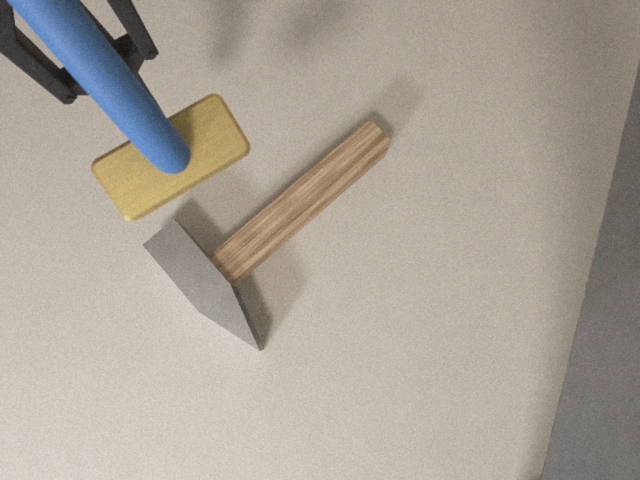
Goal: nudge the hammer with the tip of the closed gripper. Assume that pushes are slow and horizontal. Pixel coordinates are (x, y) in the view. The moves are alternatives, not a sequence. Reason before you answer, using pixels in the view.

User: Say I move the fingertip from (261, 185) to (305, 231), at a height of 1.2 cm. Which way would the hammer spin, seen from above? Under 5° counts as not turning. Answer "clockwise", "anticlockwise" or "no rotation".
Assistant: Center of mass: (211, 273)
Looking along the push, its line passes 7.6 cm left of the center of mass.
Pushing on the left turns it clockwise.
Answer: clockwise

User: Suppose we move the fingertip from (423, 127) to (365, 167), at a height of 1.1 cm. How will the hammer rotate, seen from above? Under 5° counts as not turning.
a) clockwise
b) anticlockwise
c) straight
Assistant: Center of mass: (211, 273)
The line of the push goes through the center of mass.
That leaves almost no lever to turn it.
Answer: c

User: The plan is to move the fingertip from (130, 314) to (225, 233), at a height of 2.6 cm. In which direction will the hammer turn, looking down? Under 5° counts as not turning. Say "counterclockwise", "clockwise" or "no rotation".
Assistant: Center of mass: (211, 273)
Looking along the push, its line passes 1.4 cm left of the center of mass.
Pushing on the left turns it clockwise.
Answer: clockwise
